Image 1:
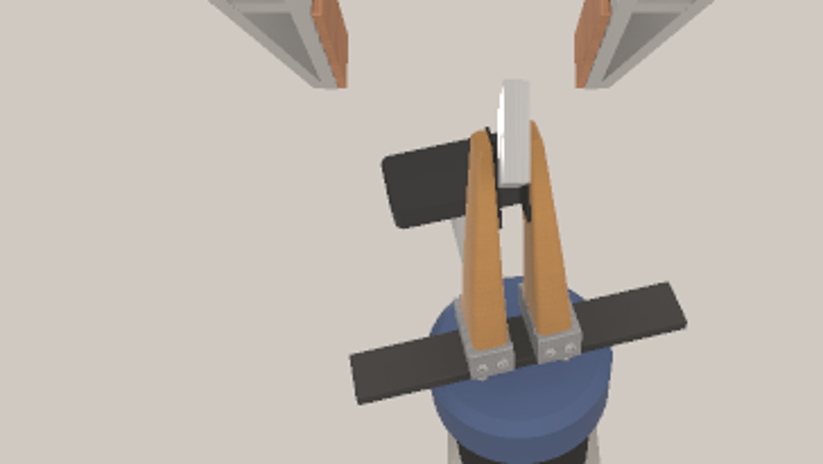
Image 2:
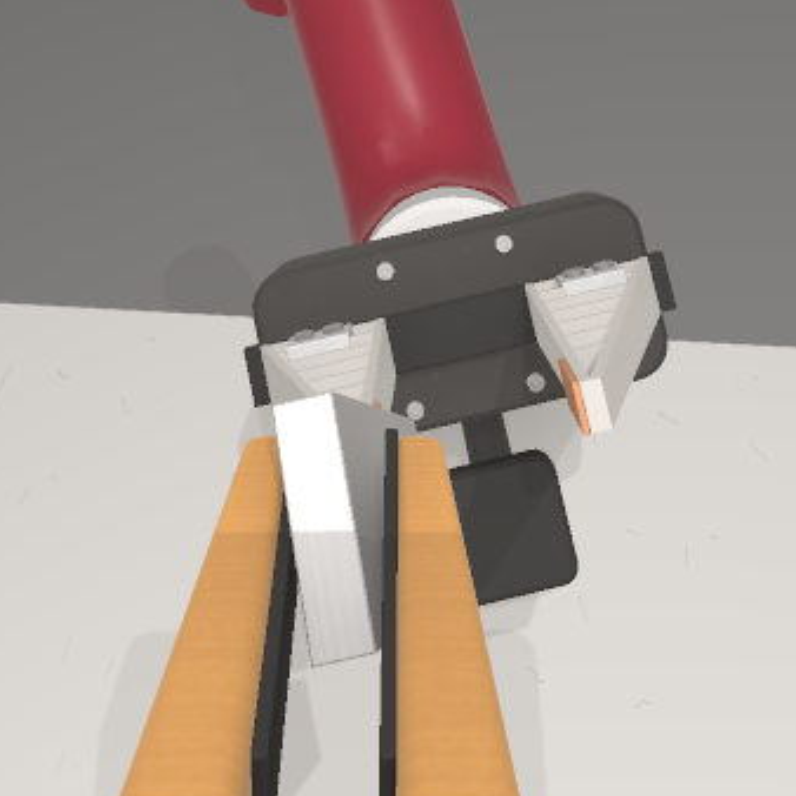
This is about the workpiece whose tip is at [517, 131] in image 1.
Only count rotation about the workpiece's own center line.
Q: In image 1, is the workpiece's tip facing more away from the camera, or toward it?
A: toward
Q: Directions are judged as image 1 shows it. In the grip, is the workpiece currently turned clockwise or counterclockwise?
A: clockwise
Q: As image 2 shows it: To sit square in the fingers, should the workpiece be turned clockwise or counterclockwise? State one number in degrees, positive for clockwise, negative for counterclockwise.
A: 12
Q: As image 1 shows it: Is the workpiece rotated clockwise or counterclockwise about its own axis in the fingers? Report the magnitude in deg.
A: clockwise, 12 degrees
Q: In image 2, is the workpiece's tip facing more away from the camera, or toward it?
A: away
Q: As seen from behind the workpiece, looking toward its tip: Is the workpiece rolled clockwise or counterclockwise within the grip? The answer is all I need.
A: counterclockwise
